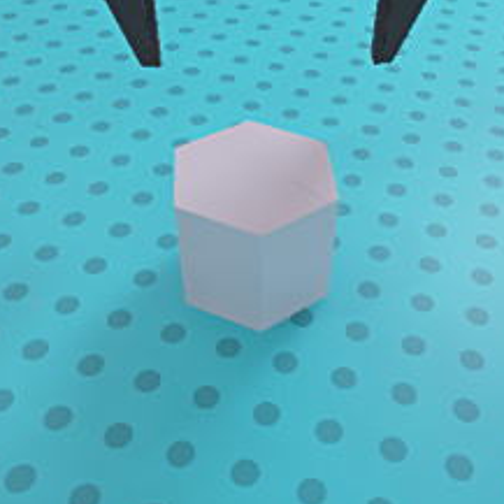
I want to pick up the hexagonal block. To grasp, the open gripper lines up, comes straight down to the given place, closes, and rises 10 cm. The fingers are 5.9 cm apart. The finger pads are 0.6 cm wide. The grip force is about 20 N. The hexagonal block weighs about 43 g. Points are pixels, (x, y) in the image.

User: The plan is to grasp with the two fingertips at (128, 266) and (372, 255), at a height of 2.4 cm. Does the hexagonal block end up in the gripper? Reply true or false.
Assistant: false
